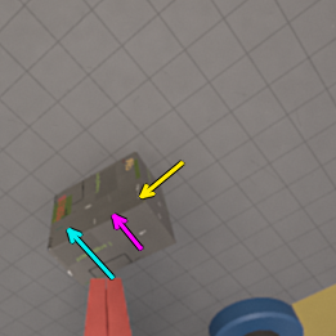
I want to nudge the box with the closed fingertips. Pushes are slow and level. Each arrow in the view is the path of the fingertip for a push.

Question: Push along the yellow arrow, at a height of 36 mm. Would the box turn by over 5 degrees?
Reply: No.

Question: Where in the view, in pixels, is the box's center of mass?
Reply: [109, 216]

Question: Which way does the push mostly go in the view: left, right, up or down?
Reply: left

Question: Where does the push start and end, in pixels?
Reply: From [181, 163] to [141, 196]
